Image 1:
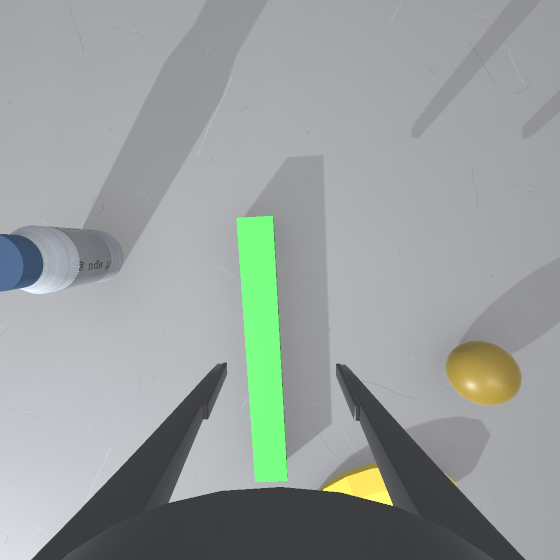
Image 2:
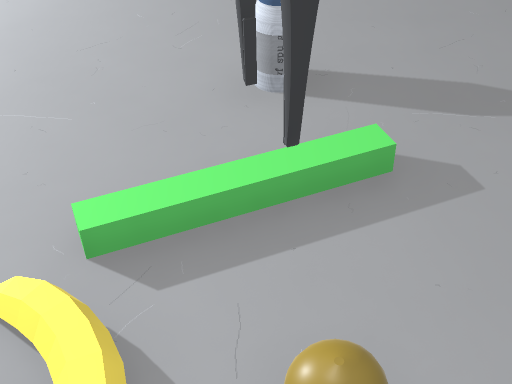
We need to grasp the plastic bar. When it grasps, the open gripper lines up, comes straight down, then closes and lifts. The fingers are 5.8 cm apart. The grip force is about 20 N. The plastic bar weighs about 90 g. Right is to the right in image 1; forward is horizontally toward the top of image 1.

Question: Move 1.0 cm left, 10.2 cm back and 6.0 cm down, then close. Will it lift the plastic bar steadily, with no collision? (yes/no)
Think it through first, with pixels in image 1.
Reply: Open fingertips: (232, 458) and (306, 459)
Their height above the table: 0.8 cm
Way in: clear.
The fingers overlap it by 1.3 cm from their tips.
Width at the pads: 2.3 cm
Once gripped, the pads press on it head-on.
Weight: about 90 g
Center of mass: (264, 351), 8.9 cm horizontally from the middle of where it's gripped
The pads can hold that.
Answer: yes
